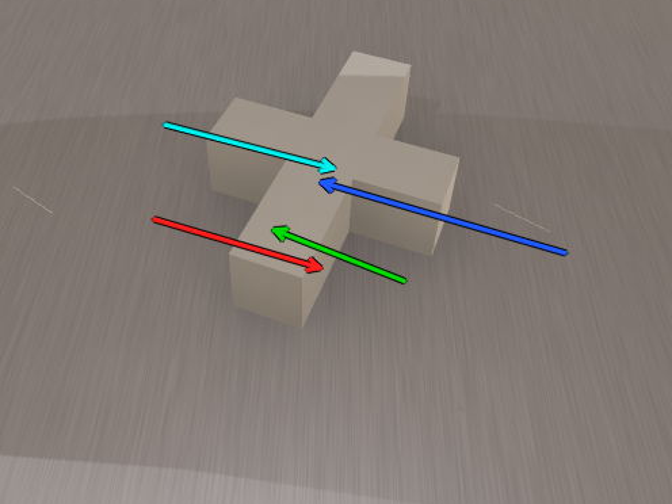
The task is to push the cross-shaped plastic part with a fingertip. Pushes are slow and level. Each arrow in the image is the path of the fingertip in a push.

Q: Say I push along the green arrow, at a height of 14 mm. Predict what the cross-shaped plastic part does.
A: It slides, and turns clockwise by about 20° (seen from above).
